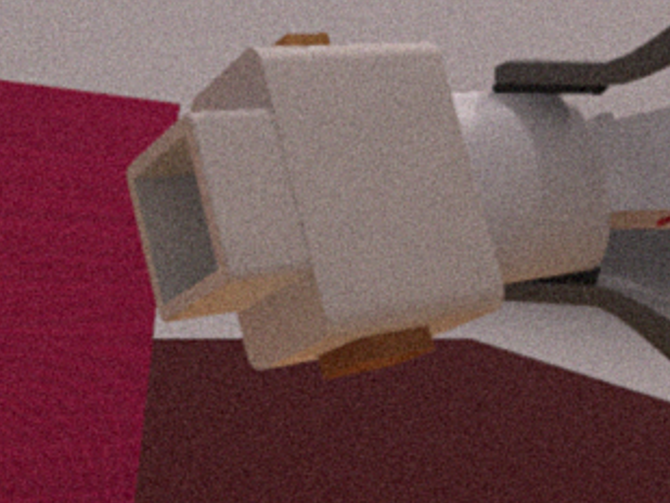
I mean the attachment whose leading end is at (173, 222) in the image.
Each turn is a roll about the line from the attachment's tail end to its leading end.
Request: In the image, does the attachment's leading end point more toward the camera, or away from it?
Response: Toward

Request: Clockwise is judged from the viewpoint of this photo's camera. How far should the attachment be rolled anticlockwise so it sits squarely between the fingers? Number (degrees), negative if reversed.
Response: -26
